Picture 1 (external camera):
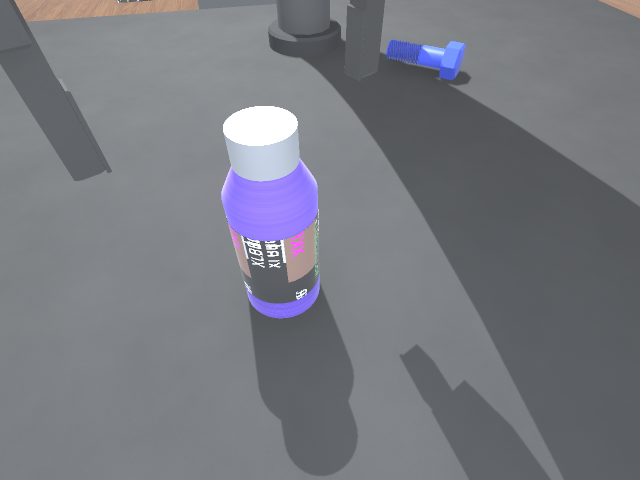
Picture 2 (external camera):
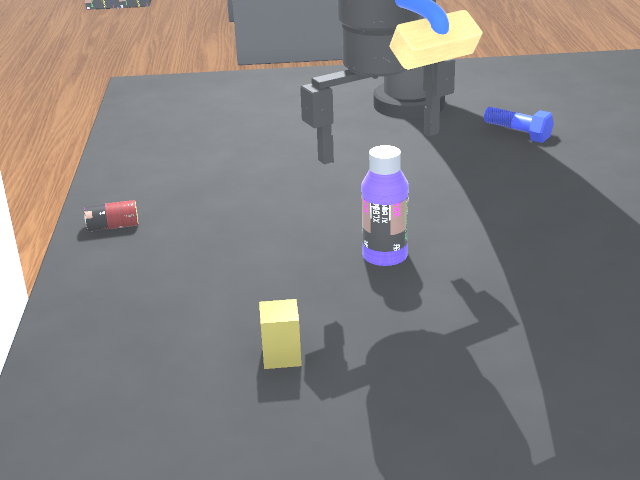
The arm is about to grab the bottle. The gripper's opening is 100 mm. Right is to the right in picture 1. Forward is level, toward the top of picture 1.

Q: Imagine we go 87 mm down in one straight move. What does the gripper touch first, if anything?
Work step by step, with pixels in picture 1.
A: Path of the gripper's tip: (247, 114) to (272, 262)
Height above the table: 110 mm to 23 mm
After 75 mm, the body of the gripper hits the bottle at (272, 107).
Answer: The bottle
